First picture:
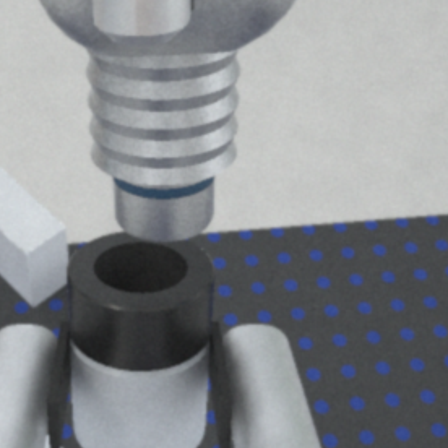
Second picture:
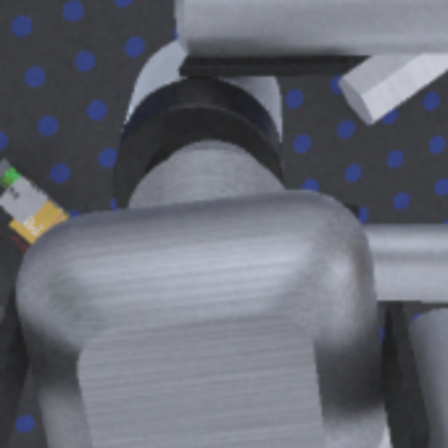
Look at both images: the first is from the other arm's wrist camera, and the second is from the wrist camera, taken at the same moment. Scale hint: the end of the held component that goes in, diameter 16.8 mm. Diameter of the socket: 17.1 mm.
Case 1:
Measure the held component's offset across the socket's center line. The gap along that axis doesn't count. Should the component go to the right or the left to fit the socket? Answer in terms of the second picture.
It should go to the left.
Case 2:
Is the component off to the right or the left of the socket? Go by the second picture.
It's off to the right.
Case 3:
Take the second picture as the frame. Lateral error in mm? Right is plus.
2 mm
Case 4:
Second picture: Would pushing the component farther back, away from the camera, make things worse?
No
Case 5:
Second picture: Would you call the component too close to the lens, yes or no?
Yes
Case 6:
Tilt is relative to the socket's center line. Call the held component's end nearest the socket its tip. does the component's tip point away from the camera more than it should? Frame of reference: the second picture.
no
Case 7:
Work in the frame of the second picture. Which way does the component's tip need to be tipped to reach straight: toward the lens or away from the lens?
Away from the lens, by 2°.
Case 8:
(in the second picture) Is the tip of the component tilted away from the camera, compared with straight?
No
